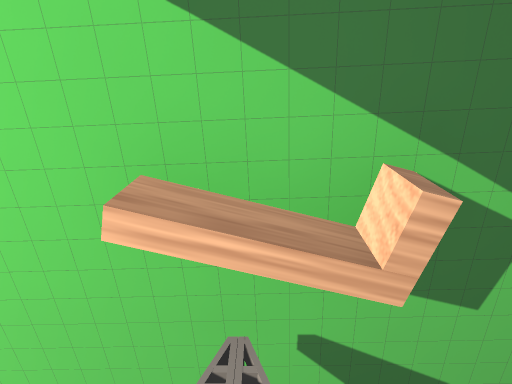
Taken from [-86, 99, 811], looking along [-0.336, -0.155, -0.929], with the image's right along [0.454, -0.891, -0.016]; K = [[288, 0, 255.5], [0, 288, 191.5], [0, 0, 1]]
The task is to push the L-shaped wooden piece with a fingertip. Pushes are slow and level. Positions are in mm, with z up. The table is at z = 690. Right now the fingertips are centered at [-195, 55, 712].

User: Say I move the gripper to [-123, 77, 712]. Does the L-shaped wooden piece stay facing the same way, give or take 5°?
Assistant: No.

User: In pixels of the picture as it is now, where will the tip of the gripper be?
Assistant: [267, 201]

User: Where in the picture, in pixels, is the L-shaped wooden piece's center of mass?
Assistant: [291, 232]

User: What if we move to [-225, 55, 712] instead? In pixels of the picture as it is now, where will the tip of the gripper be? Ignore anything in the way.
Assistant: [212, 383]
